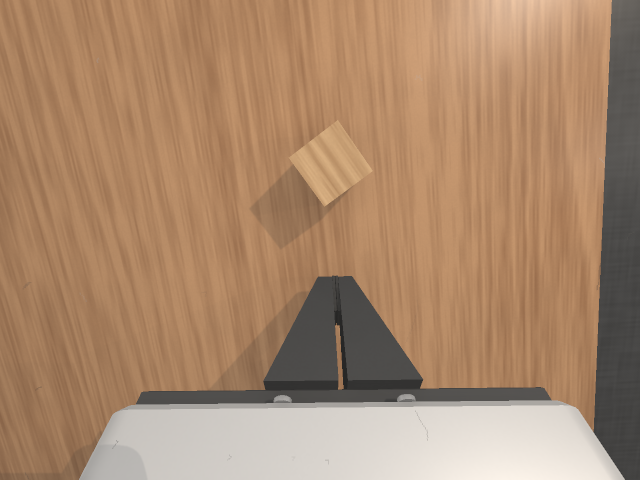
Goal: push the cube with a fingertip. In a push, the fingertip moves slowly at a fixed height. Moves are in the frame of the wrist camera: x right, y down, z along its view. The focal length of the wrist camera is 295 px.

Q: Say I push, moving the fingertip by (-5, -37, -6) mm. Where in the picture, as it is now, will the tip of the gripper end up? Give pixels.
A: (324, 196)

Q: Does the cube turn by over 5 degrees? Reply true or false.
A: true
